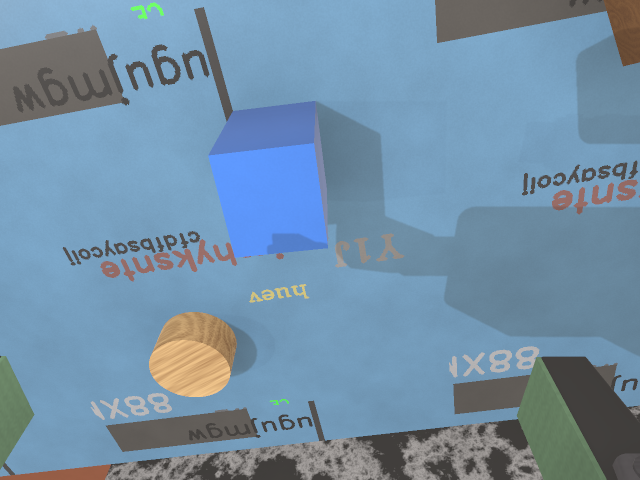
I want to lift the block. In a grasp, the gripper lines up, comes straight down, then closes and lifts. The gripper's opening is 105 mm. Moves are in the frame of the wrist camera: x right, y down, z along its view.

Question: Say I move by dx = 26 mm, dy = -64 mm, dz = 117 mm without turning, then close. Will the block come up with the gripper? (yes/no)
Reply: no

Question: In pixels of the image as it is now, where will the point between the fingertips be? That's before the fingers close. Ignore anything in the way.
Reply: [355, 167]

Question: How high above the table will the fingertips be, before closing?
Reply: 21 mm

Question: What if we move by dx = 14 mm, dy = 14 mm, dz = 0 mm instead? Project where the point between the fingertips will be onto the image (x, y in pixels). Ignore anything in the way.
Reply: [340, 452]
